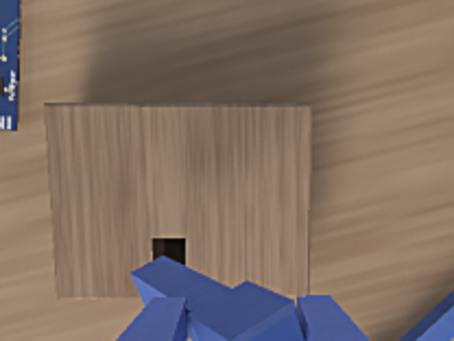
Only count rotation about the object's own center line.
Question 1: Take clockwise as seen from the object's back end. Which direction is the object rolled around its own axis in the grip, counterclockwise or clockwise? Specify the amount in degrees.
21° counterclockwise

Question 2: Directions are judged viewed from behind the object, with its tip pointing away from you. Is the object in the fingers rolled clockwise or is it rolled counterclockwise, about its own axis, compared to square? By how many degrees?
21° counterclockwise
